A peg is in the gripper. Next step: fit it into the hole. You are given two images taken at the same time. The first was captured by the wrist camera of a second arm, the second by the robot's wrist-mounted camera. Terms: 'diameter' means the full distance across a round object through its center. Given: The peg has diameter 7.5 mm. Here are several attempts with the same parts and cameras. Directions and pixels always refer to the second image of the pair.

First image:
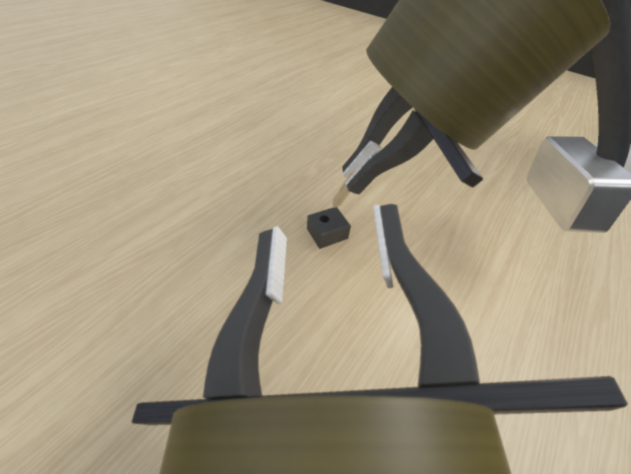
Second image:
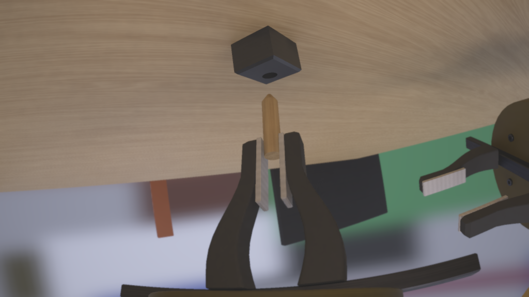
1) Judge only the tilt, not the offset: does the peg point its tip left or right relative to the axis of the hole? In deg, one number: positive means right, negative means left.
4

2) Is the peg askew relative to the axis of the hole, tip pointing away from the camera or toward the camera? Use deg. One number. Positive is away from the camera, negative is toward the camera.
22
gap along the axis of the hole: 1.22 cm

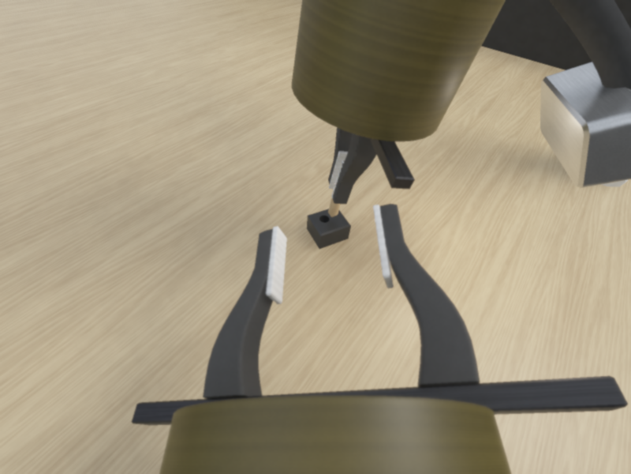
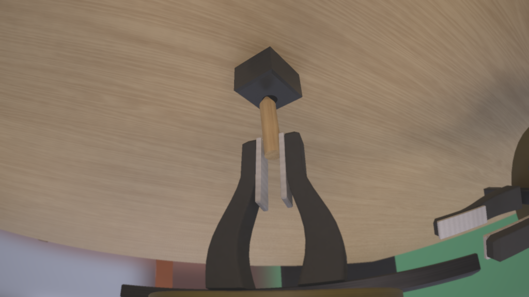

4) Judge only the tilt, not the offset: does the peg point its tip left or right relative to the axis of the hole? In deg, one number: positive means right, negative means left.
-3

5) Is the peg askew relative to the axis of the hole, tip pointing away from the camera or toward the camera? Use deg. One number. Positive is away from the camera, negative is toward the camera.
4
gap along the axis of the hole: 0.30 cm

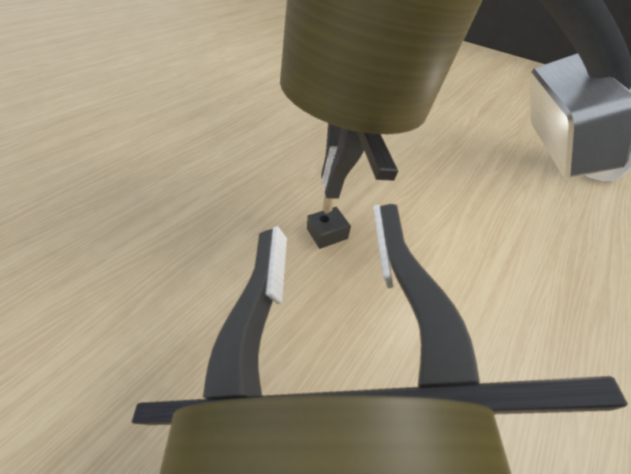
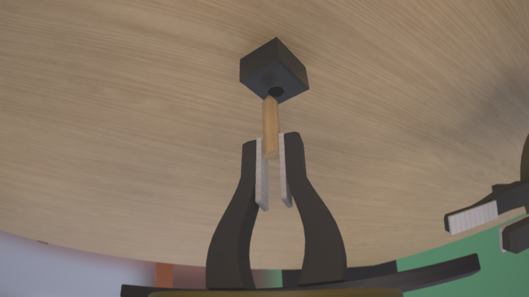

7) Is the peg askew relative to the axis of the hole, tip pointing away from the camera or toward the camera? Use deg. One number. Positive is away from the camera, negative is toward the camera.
2
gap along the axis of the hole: 0.37 cm

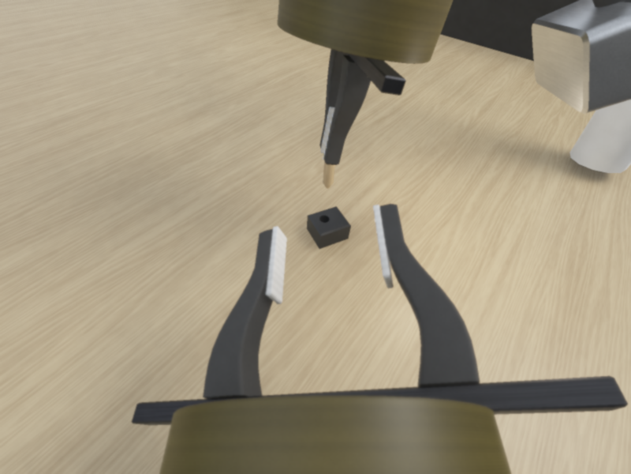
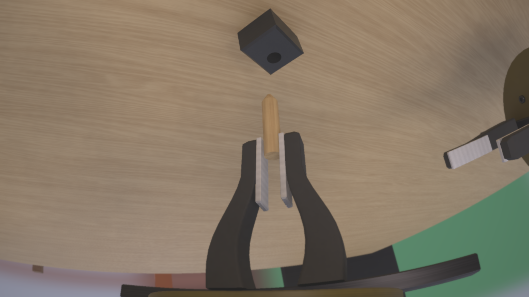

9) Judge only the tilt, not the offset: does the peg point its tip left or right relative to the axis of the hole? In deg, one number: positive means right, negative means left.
7

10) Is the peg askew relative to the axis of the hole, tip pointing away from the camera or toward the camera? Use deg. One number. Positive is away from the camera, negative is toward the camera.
-1
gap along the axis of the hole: 2.50 cm

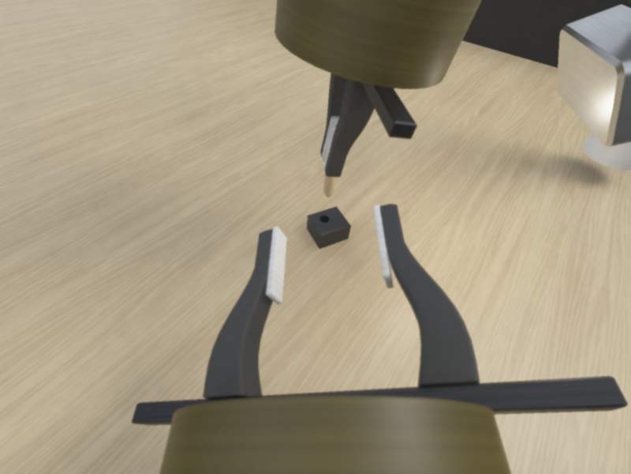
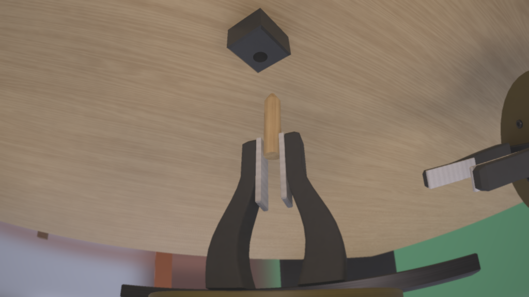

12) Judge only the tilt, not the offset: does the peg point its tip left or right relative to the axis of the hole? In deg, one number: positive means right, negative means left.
3

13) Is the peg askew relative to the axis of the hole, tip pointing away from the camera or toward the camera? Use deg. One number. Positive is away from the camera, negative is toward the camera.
-1
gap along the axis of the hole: 2.76 cm

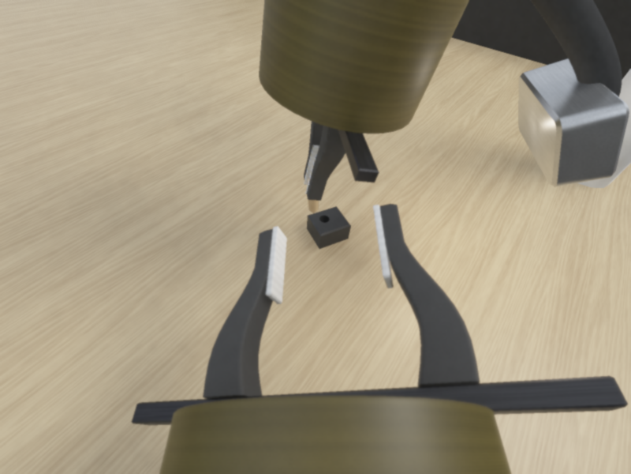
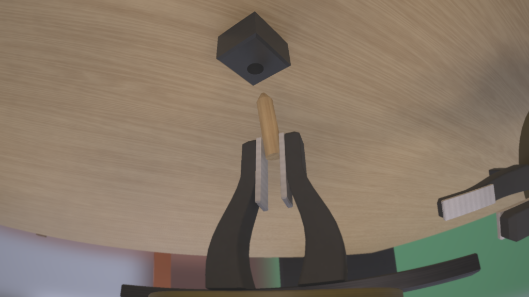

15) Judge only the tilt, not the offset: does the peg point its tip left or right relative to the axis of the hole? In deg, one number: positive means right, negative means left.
-6

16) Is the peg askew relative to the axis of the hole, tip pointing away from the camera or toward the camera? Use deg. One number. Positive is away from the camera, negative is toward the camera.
-2
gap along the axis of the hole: 0.84 cm
